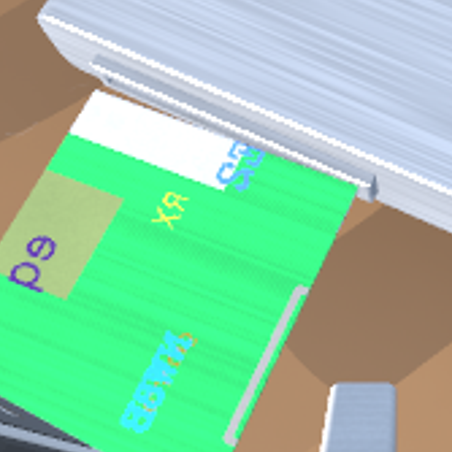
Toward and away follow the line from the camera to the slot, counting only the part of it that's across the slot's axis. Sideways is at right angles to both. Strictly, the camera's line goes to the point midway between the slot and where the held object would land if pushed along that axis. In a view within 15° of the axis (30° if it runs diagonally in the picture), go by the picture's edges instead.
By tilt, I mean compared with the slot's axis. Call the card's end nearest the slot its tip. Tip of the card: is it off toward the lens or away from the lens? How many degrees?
Away from the lens, 5°

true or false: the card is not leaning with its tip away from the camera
false

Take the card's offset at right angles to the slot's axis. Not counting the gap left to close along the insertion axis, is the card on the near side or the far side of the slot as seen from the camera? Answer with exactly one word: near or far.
near

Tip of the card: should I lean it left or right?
Right.

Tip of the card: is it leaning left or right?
Left.

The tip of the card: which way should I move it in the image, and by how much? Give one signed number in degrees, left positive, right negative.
-2°
